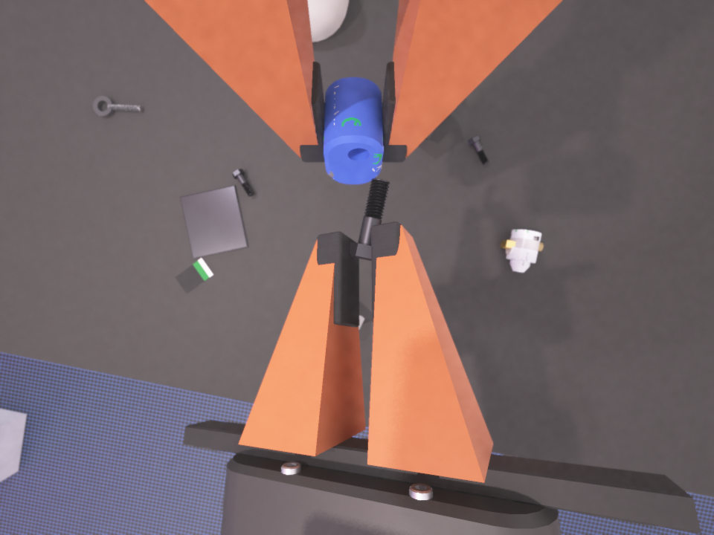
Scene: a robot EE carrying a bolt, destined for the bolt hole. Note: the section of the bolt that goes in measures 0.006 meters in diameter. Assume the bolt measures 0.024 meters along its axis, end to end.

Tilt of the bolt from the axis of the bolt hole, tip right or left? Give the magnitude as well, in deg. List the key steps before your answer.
Tip at [380, 180]
20 mm back along its center line: [367, 244]
If it were straight, that would be at [382, 242]
The difference has a component of 14.9 px left
At about 3.33 px/mm, that's 14.9 / 3.33 = 4.5 mm
Its rear end leans asin(4.5 / 20) = 13° that way, so its tip points right
=> 13° right
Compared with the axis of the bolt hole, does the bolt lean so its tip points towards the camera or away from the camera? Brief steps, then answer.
If it were straight, the bolt would be seen about 61° from end-on
It's seen about 78° from end-on
Its rear end leans 78 - 61 = 17° away from the camera, so its tip points towards the camera
=> towards
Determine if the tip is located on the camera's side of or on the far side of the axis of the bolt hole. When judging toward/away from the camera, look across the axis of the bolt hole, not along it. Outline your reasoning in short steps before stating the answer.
Tip at [380, 180], bolt hole at [358, 154]
Gap along the axis ≈ 7.3 mm
Pushed straight in, it lands at [380, 159]
Its miss has a component of 5.4 px away from the camera
Scale that way ≈ 1.86 px/mm
Offset = 5.4 / 1.86 = 2.9 mm
=> far side
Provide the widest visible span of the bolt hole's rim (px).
22
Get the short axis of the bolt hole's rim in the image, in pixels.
13
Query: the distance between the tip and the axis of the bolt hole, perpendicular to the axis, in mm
7.2
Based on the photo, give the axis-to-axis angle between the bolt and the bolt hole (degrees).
22
